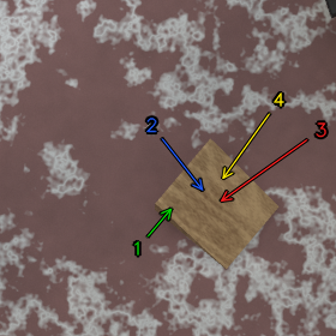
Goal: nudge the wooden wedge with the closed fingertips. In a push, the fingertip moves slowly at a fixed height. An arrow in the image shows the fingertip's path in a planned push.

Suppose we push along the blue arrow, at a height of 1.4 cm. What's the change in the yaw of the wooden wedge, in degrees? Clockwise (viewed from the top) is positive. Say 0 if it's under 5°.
0
